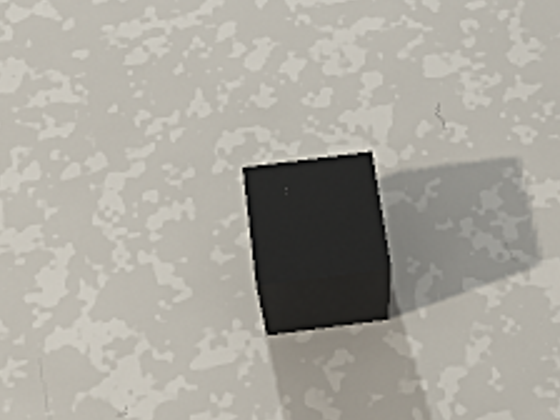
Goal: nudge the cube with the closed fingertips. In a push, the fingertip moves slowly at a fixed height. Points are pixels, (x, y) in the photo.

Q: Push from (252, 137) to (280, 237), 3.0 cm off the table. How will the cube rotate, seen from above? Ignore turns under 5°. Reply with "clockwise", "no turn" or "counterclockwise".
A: counterclockwise
